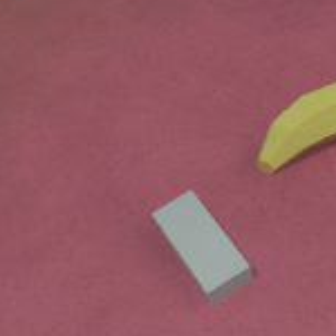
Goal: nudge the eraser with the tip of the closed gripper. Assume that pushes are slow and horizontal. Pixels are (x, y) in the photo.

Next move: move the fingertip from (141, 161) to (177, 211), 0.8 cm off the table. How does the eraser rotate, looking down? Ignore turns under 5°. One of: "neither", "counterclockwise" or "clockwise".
neither
